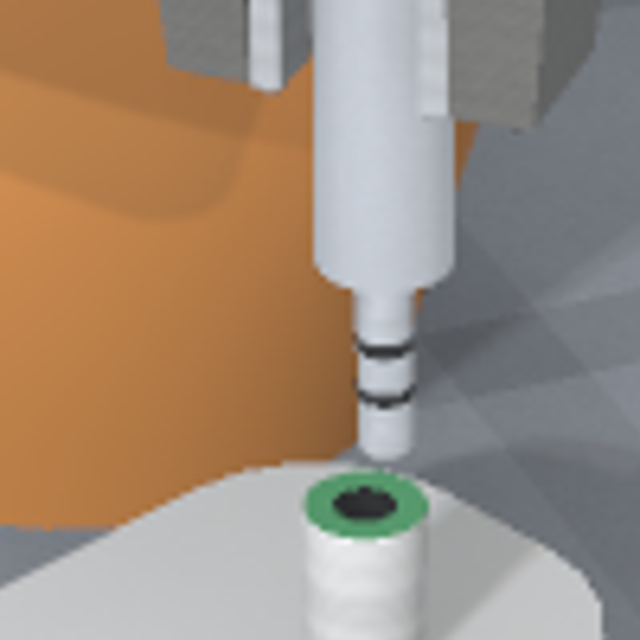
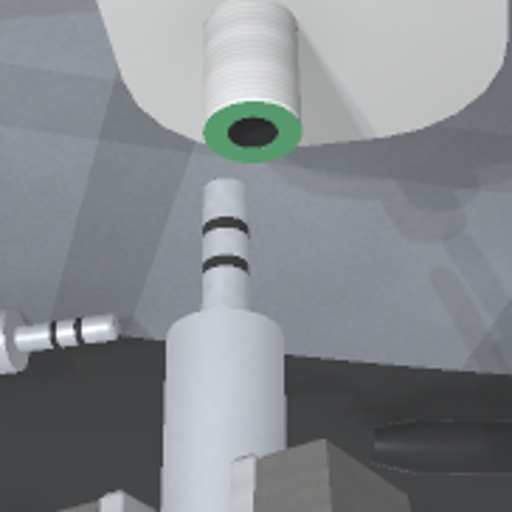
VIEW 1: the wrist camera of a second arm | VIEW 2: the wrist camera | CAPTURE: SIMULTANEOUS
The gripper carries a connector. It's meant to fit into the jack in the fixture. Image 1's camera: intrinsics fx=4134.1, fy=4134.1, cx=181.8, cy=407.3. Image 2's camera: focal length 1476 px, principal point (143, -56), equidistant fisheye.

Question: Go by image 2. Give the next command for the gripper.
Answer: Shift the connector 2 mm to the right. Then slide it straight in.

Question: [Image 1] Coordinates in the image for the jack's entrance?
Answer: (365, 505)

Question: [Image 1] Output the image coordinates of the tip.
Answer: (385, 450)

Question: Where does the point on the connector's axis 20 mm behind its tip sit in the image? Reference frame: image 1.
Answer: (384, 172)

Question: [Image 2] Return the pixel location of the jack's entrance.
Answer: (252, 132)

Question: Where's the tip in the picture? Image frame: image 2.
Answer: (225, 185)

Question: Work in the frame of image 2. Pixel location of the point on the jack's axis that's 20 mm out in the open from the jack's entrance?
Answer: (255, 346)

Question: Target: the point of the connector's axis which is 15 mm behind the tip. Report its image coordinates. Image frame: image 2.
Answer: (225, 350)

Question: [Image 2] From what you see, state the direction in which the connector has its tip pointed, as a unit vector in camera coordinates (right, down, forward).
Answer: [0.04, -0.70, 0.71]

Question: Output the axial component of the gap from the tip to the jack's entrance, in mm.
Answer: 5

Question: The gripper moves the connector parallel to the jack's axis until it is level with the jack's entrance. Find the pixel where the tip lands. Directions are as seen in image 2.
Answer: (225, 133)

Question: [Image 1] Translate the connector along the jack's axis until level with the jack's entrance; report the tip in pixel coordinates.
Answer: (385, 520)

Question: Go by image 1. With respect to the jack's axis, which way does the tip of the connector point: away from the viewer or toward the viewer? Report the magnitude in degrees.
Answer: 0.2° away

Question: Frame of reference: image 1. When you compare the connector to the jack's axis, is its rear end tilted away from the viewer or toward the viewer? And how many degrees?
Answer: 0.2° toward
